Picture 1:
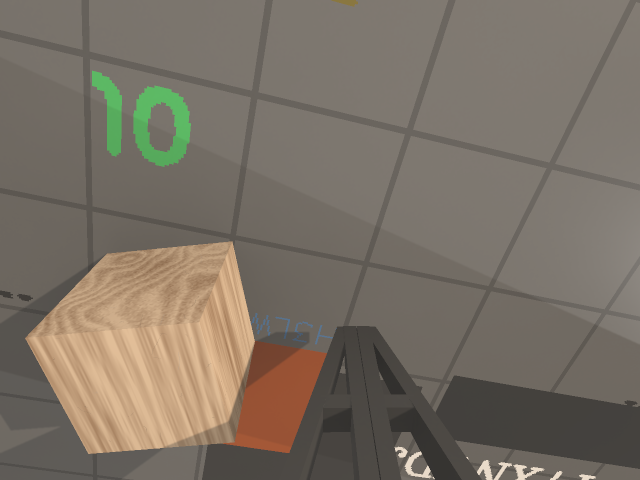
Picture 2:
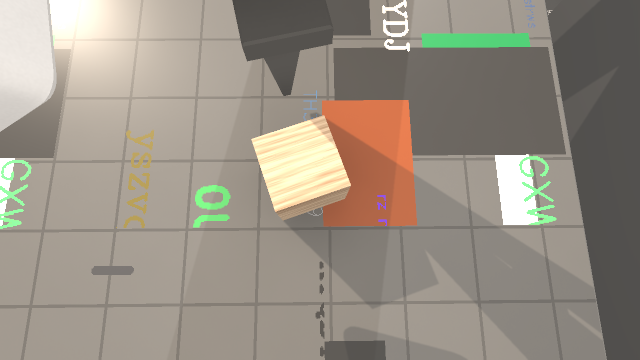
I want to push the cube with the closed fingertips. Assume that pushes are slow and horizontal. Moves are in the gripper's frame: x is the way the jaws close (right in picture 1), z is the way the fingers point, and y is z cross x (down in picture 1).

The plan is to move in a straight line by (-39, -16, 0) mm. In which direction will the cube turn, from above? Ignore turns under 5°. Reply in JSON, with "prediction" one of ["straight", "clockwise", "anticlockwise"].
{"prediction": "anticlockwise"}

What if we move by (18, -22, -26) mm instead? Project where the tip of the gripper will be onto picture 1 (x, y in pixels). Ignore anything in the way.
(464, 332)
